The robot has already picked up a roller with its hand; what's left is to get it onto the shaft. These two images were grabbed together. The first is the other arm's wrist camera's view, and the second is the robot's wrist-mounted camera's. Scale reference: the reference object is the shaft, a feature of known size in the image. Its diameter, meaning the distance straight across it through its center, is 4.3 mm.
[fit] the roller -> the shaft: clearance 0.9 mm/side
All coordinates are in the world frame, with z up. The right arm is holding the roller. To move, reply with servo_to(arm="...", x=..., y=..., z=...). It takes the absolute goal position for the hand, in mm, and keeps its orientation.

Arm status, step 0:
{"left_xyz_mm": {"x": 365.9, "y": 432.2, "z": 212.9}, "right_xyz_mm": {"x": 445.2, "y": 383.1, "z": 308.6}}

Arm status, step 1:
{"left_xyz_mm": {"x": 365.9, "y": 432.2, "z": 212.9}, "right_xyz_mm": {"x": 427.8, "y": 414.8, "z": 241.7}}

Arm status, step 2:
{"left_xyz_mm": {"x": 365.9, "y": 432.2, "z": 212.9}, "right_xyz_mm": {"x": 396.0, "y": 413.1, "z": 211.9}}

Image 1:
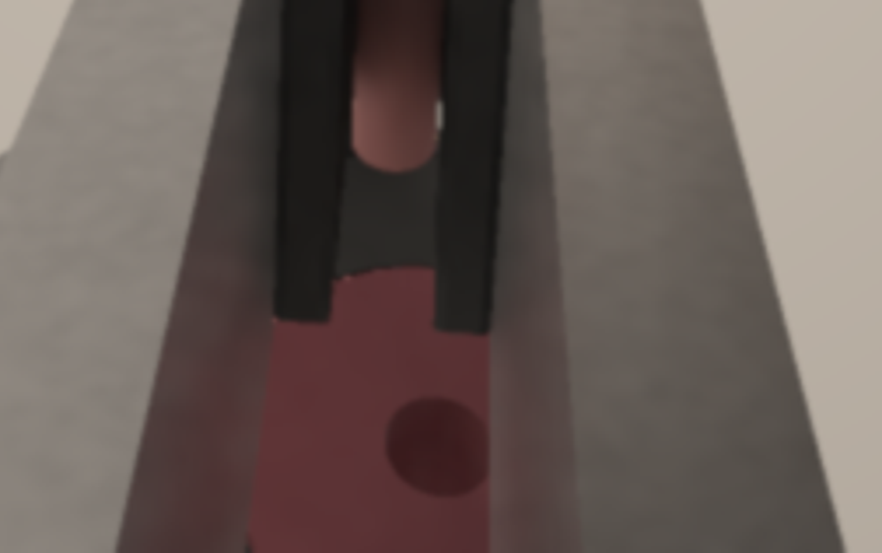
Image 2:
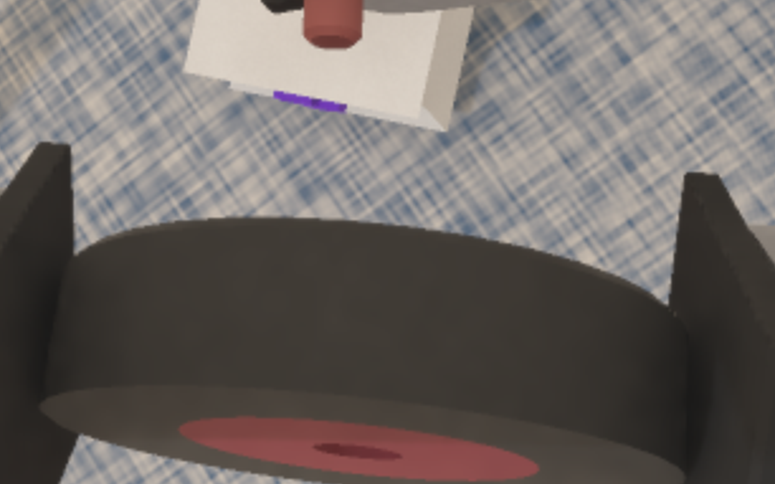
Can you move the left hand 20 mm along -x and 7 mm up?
servo_to(arm="left", x=345.9, y=432.2, z=219.9)
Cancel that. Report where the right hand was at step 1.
{"x": 427.8, "y": 414.8, "z": 241.7}
